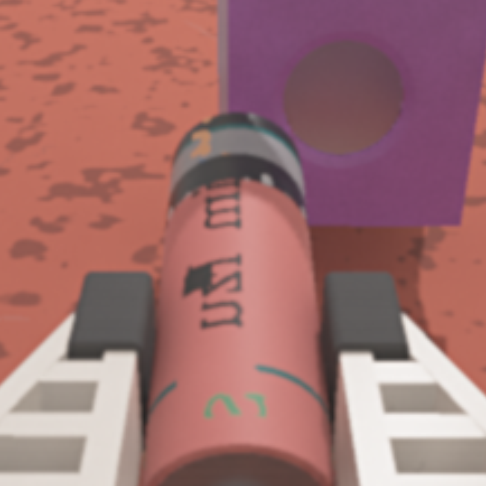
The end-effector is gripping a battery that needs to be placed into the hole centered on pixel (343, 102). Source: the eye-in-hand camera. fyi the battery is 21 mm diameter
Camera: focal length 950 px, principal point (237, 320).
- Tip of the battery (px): (236, 169)
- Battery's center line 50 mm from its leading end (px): (238, 383)
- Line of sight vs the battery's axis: 31 degrees
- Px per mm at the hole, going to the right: 5.4
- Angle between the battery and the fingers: 5 degrees
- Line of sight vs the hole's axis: 22 degrees
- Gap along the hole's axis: 28 mm
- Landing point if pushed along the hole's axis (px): (236, 104)

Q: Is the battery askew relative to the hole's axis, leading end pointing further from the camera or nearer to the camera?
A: Nearer

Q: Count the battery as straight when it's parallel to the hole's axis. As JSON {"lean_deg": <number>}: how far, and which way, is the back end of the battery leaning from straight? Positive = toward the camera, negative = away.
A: {"lean_deg": -5}
